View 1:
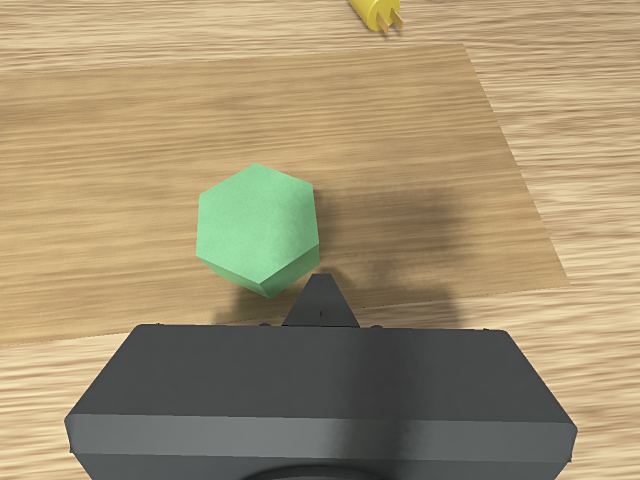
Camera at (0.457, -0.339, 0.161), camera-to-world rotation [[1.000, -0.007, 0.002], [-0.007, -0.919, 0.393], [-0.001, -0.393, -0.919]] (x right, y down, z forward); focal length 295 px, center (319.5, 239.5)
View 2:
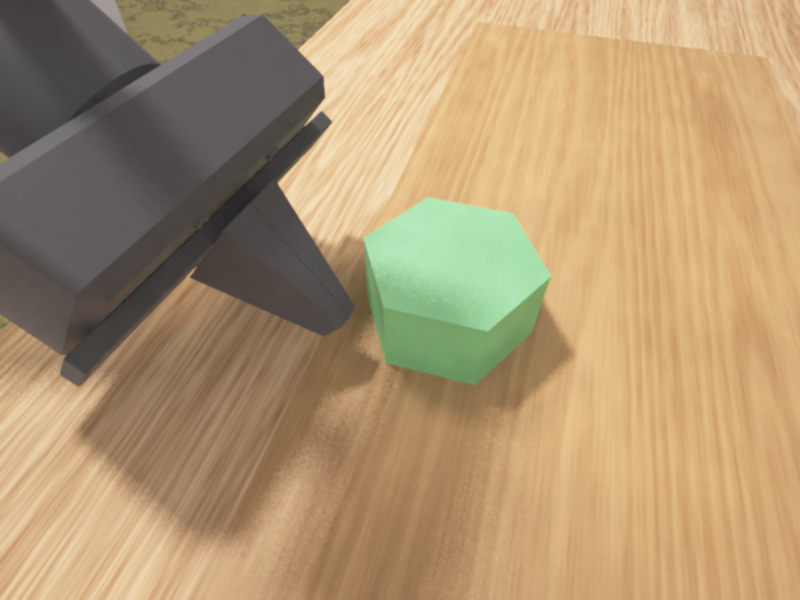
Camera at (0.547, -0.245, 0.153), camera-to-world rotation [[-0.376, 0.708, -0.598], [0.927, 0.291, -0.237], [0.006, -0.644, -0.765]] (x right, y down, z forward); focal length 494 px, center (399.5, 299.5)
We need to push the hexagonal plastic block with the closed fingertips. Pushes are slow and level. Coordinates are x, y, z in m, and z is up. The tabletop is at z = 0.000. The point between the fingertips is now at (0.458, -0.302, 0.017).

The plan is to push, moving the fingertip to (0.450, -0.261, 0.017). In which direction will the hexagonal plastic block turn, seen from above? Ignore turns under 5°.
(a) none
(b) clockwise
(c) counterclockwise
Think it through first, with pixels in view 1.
The push goes from (321, 284) to (306, 212).
In view 1, it goes mostly up.
The center of mass is at (262, 231).
The push's line passes right of the center of mass.
Pushing up, right of the center of mass, turns it counterclockwise.
Answer: c
